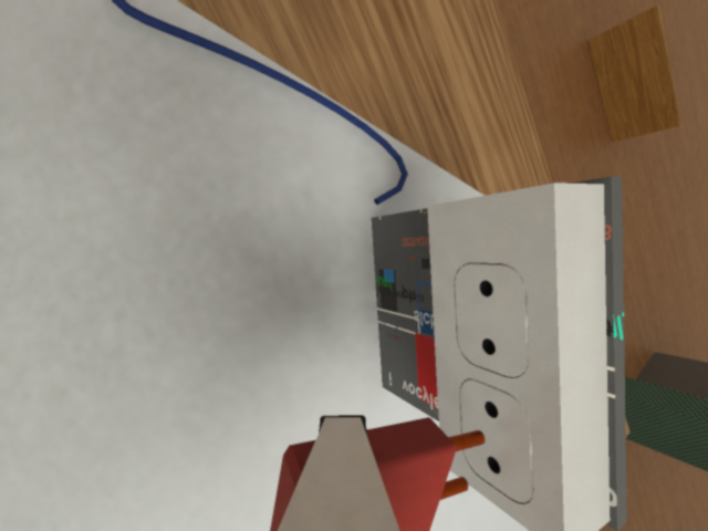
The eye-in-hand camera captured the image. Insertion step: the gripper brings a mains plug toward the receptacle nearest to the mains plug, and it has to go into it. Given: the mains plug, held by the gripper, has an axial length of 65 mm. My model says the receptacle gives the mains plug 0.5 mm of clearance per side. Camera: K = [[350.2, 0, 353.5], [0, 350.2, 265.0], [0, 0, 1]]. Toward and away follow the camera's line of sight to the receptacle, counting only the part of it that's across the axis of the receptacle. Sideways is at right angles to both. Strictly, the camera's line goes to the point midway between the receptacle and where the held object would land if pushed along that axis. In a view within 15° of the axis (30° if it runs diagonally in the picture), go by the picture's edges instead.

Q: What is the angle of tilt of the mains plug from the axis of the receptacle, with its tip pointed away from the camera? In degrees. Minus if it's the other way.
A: 5.5
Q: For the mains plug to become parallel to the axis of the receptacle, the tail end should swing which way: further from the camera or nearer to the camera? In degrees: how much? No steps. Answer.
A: 5.5° further
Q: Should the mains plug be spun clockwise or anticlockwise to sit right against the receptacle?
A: anticlockwise
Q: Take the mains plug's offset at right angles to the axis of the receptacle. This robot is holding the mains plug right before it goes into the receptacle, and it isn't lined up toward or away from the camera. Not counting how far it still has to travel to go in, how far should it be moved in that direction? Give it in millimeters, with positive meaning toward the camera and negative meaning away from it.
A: +7.2 mm
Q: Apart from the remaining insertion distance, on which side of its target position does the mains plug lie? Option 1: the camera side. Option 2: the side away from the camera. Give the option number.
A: 2
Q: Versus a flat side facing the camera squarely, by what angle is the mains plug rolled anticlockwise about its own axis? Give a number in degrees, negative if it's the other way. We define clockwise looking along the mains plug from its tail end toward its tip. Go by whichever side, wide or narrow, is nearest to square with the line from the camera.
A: 35.8
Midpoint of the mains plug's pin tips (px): x=472, y=460
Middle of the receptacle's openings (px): x=492, y=437
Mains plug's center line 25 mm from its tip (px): x=412, y=478
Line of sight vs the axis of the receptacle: 49.2°
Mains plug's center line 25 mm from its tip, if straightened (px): x=412, y=490
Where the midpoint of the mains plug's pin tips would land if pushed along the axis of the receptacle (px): x=485, y=454
